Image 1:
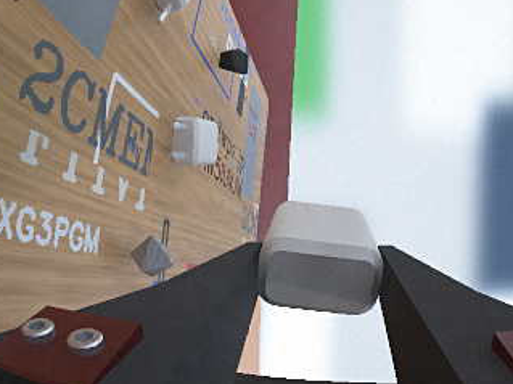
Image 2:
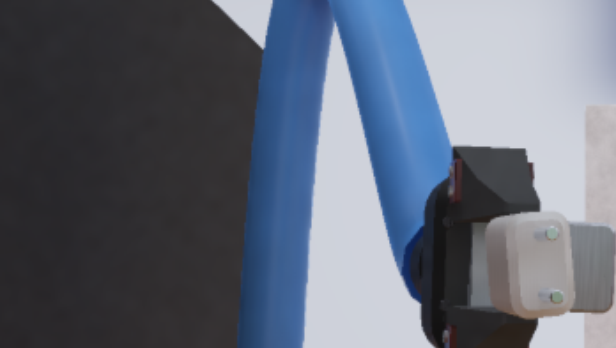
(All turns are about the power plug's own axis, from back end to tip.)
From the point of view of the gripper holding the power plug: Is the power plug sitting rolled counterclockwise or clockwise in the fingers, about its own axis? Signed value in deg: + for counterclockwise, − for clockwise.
-6
